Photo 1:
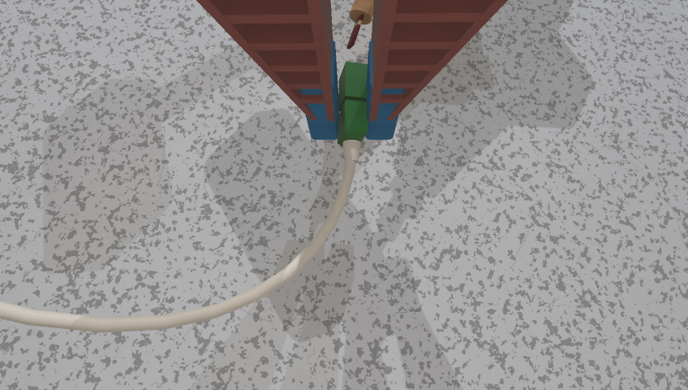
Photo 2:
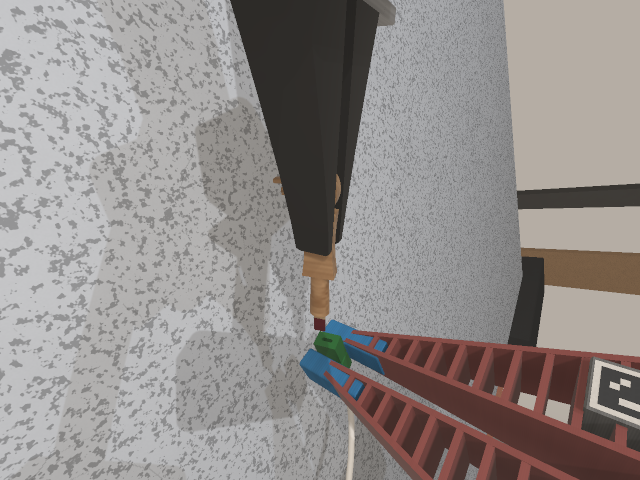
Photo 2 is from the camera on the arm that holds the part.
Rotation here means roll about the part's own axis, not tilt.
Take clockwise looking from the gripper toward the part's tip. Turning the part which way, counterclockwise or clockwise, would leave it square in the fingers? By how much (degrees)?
9° clockwise
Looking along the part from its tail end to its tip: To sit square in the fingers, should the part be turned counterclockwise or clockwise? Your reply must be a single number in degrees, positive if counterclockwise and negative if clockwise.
-9
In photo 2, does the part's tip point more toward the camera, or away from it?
away
